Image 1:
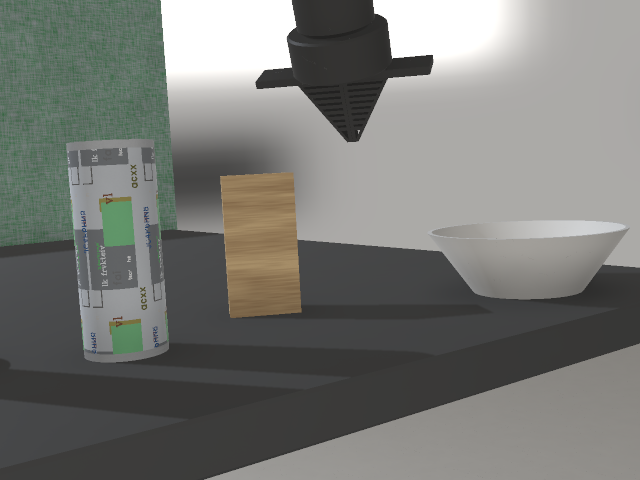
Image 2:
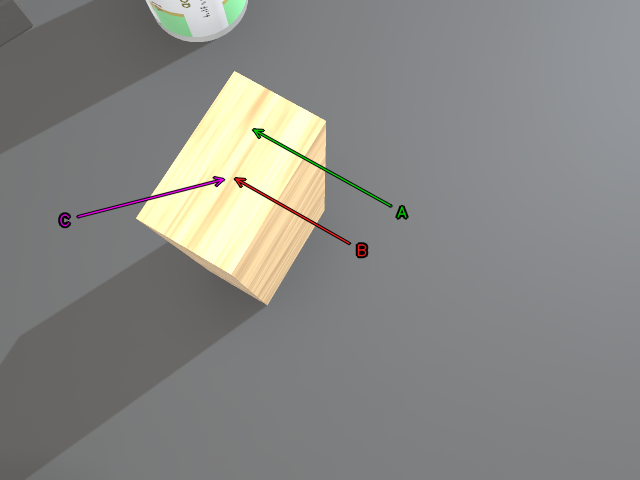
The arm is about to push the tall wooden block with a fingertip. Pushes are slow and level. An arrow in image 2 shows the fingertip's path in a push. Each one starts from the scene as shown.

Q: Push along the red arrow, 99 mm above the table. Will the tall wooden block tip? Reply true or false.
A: true

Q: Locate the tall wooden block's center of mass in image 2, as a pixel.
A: [254, 213]

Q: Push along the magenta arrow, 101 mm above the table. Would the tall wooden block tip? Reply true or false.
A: true
